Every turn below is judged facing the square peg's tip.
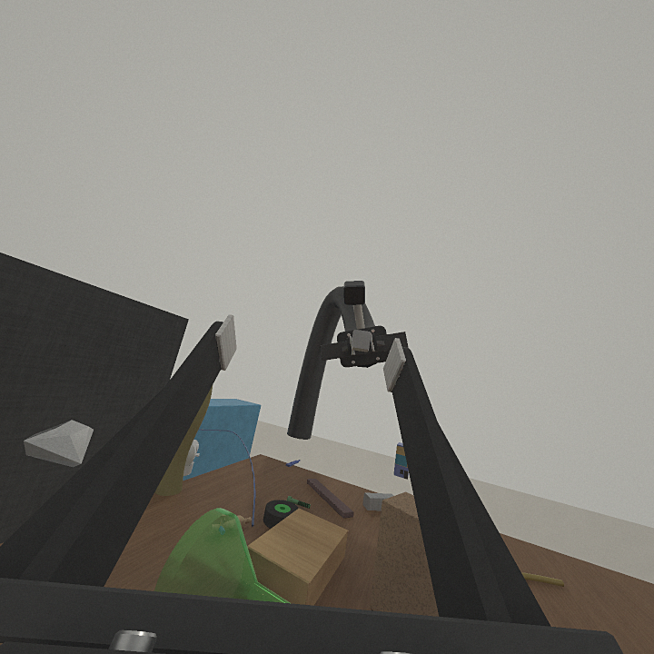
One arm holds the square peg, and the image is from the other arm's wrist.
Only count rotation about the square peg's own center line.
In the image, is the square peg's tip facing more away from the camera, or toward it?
toward
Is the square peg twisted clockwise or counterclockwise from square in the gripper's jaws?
clockwise
